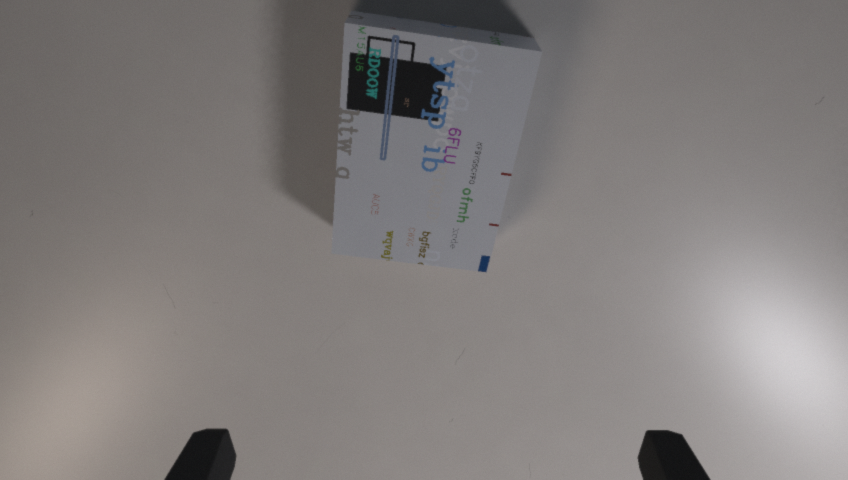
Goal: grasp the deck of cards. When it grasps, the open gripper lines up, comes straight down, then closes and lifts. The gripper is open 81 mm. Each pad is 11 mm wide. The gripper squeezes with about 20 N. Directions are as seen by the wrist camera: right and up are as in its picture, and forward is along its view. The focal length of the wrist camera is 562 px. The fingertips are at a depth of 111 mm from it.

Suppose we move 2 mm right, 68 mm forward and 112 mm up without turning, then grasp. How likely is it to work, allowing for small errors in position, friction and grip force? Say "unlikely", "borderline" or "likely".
borderline

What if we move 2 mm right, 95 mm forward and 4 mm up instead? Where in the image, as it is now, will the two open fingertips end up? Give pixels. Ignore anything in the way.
(326, 339) and (546, 339)

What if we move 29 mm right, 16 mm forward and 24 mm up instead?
(385, 313) and (743, 313)
